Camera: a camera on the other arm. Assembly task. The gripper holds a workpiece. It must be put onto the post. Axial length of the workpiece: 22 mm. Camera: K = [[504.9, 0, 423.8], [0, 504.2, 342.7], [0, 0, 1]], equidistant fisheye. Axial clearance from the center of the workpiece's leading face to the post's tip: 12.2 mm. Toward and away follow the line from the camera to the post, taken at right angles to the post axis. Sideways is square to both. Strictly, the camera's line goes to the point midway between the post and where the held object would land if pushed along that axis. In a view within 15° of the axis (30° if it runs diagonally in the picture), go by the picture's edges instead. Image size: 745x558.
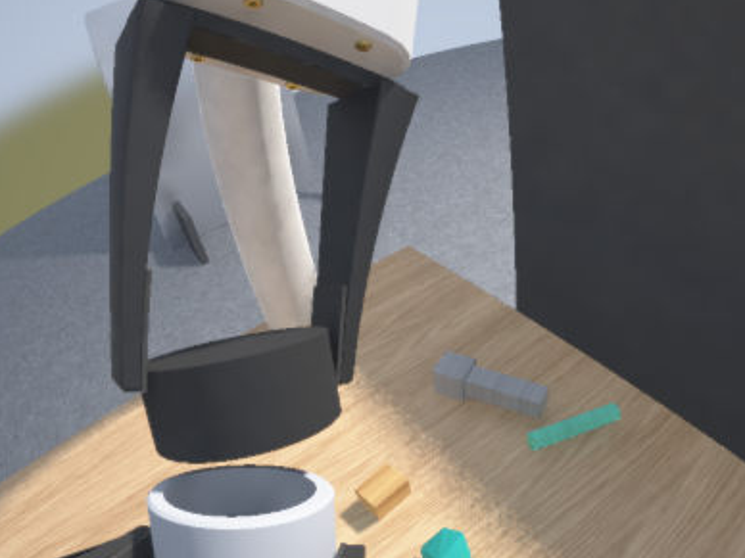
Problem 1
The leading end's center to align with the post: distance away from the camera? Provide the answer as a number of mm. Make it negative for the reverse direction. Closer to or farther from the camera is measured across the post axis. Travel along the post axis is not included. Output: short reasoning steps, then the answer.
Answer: Leading end at [248, 426], post at [239, 488]
Gap along the axis ≈ 12.2 mm
Pushed straight on, it lands at [250, 469]
Its miss has a component of 19.0 px away from the camera
Scale that way ≈ 1.11 px/mm
Offset = 19.0 / 1.11 = 17.1 mm
Final answer: -17.1

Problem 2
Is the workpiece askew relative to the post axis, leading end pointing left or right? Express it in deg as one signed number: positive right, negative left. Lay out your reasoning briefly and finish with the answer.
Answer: Leading end at [248, 426]
20 mm back along its center line: [232, 355]
If it were straight, that would be at [245, 353]
The difference has a component of 13.4 px left
At about 3.66 px/mm, that's 13.4 / 3.66 = 3.7 mm
Its tail end leans asin(3.7 / 20) = 11° that way, so its leading end points right
Final answer: 11

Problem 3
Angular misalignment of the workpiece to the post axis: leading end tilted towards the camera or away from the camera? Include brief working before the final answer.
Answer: If it were straight, the workpiece would be seen about 79° from end-on
It's seen about 75° from end-on
Its tail end leans 79 - 75 = 4° towards the camera, so its leading end points away from the camera
Final answer: Away
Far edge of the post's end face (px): [238, 464]
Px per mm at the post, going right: 4.0
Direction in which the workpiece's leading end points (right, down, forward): [0.14, 0.98, 0.17]
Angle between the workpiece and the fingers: 14°
